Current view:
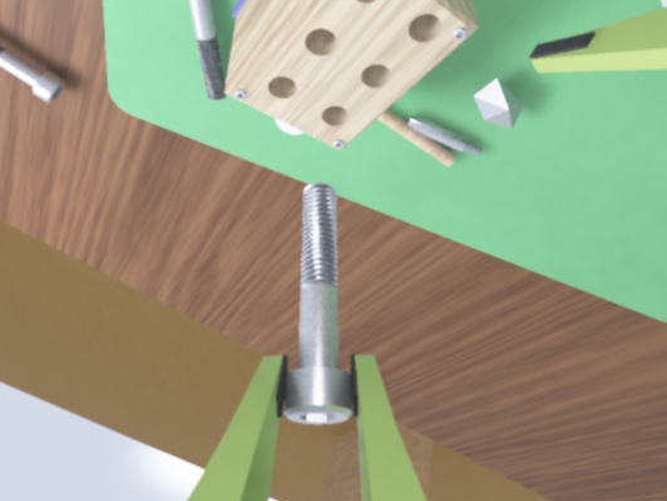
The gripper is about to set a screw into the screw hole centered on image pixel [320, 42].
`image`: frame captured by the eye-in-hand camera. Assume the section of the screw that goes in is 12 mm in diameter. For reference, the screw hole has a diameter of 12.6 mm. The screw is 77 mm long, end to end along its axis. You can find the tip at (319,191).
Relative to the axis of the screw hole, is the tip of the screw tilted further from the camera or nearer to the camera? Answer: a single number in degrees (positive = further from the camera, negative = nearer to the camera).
0

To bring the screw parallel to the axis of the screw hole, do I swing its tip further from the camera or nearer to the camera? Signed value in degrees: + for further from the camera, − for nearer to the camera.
0

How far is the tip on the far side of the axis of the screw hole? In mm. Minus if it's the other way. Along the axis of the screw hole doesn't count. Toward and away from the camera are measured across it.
17

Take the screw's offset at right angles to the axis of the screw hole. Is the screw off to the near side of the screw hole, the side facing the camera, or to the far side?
far
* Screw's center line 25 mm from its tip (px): (319,252)
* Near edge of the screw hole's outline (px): (321,28)
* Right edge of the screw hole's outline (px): (336,42)
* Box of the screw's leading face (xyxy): [303, 181, 336, 201]
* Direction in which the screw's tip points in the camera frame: [0.00, -0.83, 0.55]
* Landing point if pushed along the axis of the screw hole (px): (320,77)
